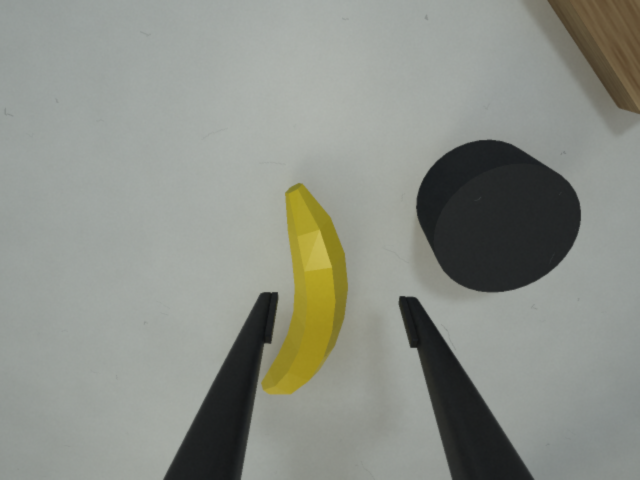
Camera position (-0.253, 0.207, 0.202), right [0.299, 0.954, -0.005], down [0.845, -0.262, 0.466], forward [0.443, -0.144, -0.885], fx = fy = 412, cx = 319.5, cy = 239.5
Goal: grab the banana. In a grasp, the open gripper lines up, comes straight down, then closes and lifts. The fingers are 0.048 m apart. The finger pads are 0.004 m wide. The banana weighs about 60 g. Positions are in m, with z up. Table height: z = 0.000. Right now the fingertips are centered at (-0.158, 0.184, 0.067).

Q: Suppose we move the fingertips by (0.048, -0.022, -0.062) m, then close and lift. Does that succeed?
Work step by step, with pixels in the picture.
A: Open fingertips: (280, 307) and (361, 309)
Their height above the table: 0.005 m
Way in: clear.
The fingers overlap it by 0.021 m from their tips.
Width at the pads: 0.030 m
Once gripped, the pads press on it about 5° from head-on.
Weight: about 60 g
Center of mass: (309, 312), 0.008 m horizontally from the middle of where it's gripped
The pads can hold that.
Answer: Yes.

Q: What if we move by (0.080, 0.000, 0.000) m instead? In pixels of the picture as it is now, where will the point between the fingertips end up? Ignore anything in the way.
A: (384, 426)

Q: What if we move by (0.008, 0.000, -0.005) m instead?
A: (343, 304)

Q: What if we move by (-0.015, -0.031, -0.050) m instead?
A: (267, 229)

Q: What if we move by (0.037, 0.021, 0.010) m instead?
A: (415, 371)

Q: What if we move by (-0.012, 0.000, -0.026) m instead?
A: (328, 241)

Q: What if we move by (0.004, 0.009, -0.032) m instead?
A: (356, 259)

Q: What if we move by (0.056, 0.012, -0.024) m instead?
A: (390, 350)

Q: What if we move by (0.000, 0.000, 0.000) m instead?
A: (338, 297)
